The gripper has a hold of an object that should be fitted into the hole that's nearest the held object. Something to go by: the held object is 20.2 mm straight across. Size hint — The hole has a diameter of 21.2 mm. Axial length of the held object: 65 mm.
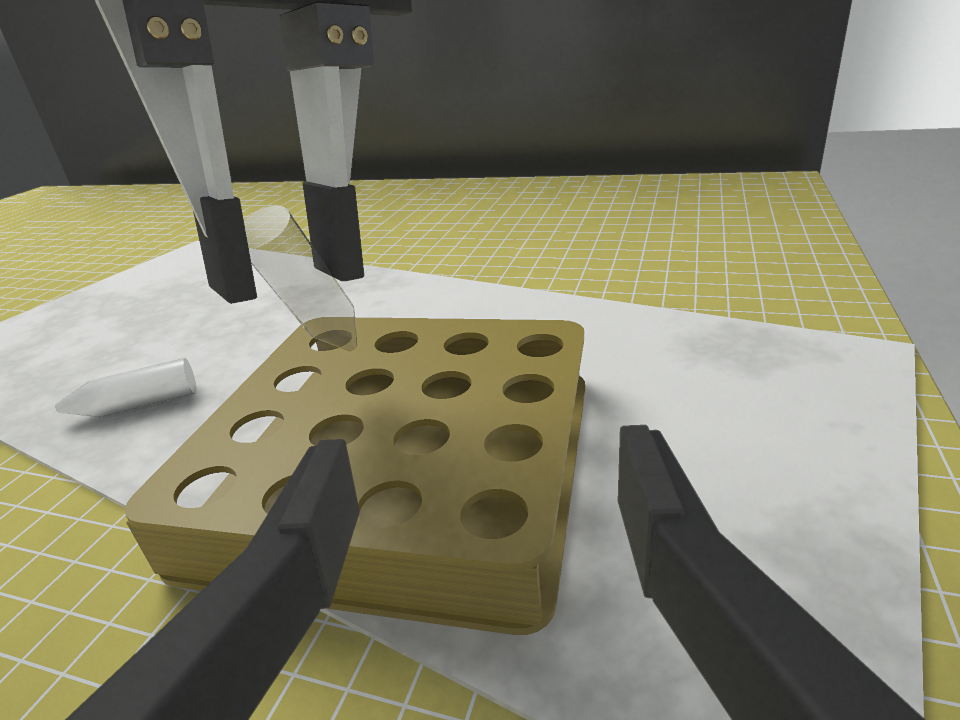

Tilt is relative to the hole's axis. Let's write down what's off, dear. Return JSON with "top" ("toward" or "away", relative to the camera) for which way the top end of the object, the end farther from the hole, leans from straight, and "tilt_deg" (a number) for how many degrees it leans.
{"top": "toward", "tilt_deg": 18}
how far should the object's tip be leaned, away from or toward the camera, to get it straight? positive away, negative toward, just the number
-18°
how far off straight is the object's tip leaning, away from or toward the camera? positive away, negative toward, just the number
+18°
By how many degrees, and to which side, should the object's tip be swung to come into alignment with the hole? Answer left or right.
17 degrees, left
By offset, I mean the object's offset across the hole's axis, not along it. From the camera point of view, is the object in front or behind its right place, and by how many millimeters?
In front, 5 mm
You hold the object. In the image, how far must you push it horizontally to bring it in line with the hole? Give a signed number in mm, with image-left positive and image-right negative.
-4 mm
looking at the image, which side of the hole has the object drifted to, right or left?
left
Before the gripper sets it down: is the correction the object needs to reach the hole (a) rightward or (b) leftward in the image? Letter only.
a
